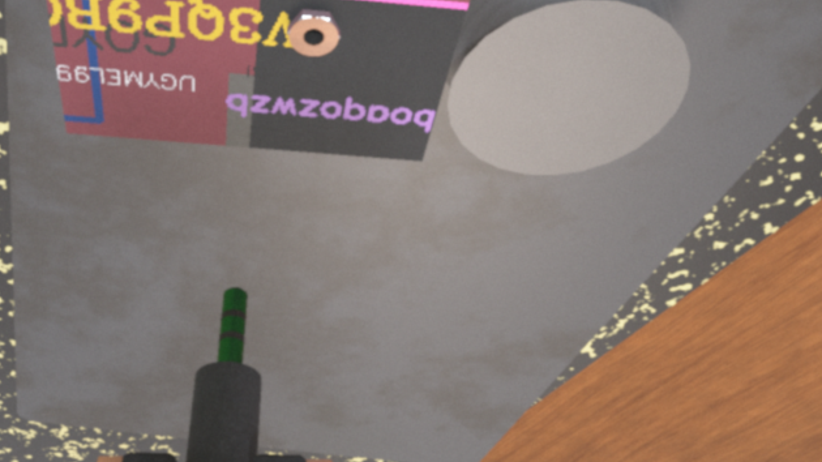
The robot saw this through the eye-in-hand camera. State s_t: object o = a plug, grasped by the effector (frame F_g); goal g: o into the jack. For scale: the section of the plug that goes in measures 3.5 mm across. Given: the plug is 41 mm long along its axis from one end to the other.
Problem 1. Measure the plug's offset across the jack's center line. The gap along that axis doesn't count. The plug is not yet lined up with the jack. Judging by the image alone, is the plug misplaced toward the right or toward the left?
Toward the left
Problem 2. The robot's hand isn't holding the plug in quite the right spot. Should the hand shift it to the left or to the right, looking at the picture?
It should shift it to the right.
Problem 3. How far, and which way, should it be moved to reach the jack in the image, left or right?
10.8 mm right
